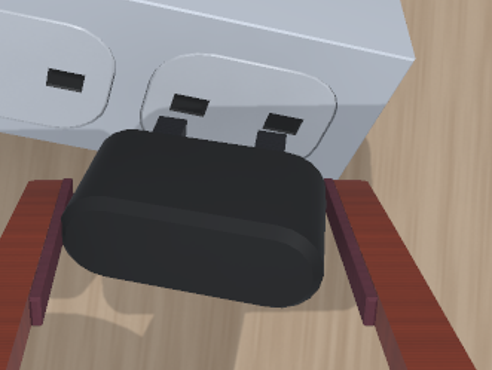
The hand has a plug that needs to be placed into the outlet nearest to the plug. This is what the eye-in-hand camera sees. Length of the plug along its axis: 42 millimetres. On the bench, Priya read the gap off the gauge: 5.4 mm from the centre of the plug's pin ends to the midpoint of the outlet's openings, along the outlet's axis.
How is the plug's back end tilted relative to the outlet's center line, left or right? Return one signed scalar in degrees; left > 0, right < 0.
8

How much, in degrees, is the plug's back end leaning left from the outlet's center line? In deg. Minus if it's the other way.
8

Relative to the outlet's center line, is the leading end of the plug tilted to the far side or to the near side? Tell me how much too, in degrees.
19 deg to the far side

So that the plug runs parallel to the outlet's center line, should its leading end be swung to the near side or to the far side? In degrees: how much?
19 deg to the near side

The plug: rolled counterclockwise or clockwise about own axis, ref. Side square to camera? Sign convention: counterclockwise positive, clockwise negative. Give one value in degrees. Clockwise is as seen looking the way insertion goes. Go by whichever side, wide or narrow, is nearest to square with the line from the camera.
10

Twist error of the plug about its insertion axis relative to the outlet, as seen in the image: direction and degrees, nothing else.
counterclockwise 13°

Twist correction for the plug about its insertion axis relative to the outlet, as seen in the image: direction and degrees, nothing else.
clockwise 13°
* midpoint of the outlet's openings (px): [236, 114]
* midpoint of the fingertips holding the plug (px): [197, 189]
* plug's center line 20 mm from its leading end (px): [206, 184]
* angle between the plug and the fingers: 12 deg
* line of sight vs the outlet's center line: 49 deg
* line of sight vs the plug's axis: 32 deg
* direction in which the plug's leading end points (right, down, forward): [0.20, -0.39, 0.90]
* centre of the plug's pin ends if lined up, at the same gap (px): [236, 133]
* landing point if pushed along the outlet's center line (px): [222, 112]
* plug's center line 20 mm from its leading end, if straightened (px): [220, 208]
